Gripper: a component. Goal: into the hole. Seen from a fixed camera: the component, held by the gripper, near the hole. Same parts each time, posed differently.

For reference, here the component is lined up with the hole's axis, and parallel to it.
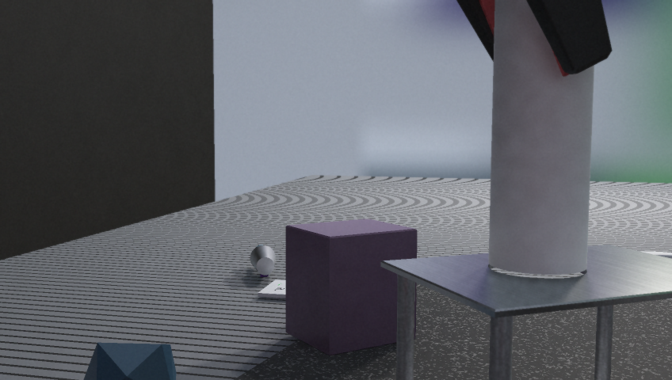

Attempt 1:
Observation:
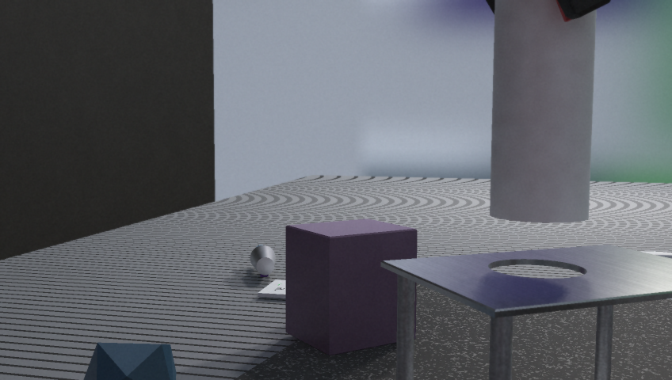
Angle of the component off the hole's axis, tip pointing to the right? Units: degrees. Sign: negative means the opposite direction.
0.0
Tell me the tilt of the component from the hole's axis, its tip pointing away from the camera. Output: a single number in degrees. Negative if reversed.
0.0

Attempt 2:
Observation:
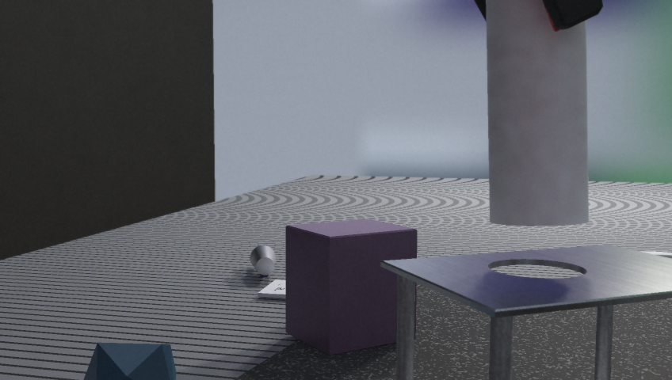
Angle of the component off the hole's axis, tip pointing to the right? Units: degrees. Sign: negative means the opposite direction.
2.5
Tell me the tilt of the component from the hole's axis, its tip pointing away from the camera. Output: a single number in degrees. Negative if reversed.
-2.6

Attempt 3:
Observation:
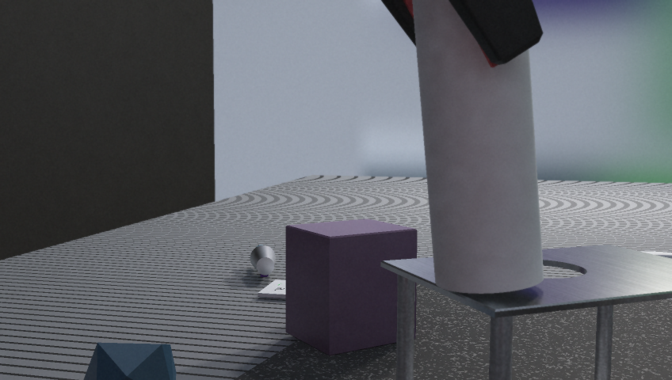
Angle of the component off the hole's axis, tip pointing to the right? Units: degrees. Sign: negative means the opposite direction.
5.3
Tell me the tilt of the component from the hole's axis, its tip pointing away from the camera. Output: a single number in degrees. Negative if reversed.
2.2

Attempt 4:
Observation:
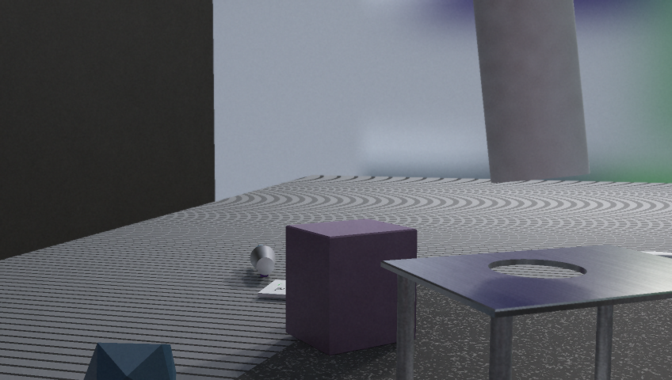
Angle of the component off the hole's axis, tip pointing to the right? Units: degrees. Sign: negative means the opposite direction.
7.1
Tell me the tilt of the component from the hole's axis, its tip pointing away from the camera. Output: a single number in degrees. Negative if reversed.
-3.0

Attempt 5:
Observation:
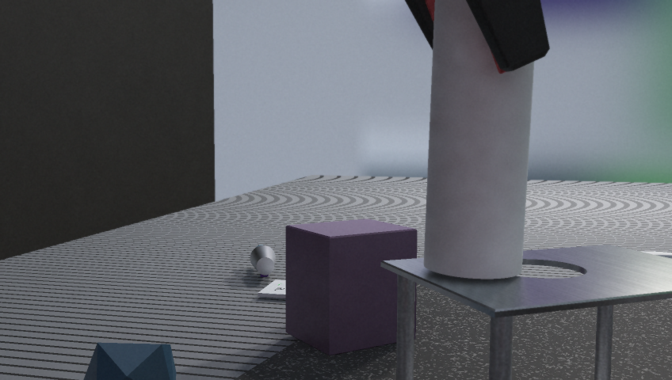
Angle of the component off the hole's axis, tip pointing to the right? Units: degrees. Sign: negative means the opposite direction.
-1.6
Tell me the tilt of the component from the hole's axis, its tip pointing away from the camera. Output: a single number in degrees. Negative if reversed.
1.1

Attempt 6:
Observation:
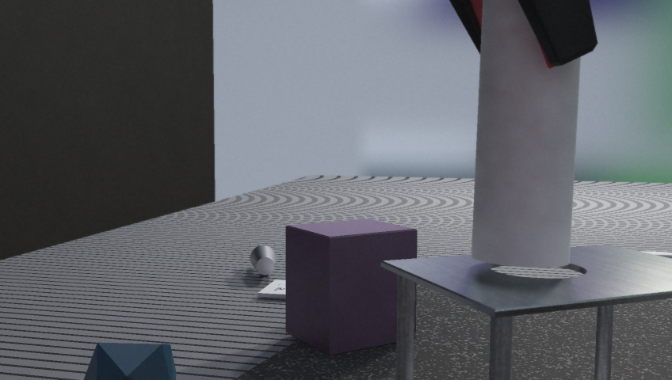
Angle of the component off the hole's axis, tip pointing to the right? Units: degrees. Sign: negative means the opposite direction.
-1.2
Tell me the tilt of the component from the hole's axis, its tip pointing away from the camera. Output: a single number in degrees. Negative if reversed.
-1.7

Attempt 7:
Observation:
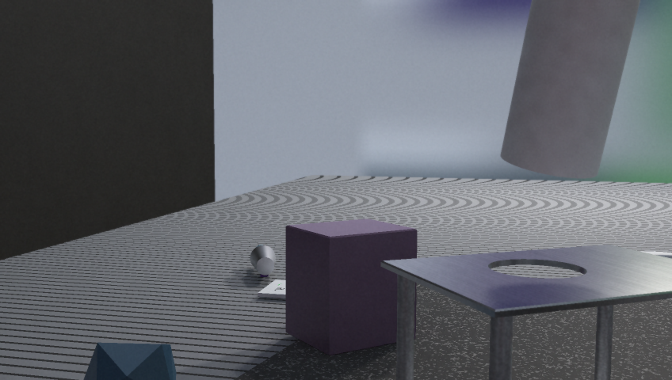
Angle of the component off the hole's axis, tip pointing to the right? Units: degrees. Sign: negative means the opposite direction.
-10.1
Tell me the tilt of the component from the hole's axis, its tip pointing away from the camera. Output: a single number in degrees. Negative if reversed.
9.1
